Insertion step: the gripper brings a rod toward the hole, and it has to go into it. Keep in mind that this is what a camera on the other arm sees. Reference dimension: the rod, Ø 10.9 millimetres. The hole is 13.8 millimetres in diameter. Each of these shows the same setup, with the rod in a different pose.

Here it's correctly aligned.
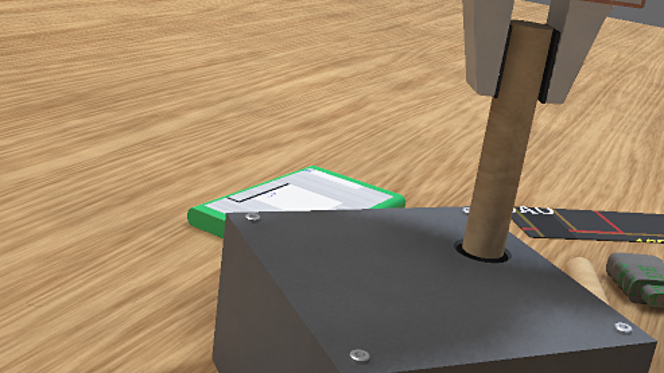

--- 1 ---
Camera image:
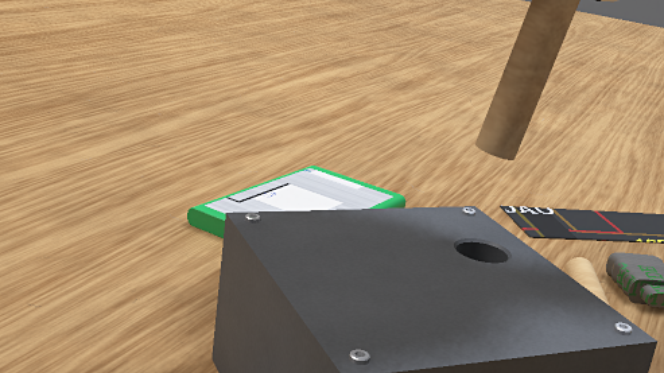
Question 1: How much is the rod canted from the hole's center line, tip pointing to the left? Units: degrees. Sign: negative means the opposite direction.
+10
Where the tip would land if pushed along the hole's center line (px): x=476, y=240
